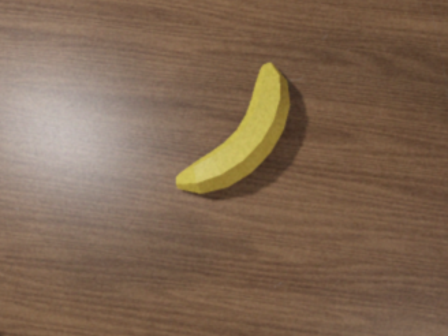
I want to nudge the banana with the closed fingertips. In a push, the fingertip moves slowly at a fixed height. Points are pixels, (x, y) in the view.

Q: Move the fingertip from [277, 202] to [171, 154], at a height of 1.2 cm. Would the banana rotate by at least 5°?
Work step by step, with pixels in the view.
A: In the view, it goes mostly left.
The center of mass is at [246, 136].
The push's line passes below the center of mass.
Pushing left, below the center of mass, turns it clockwise.
Answer: Yes.
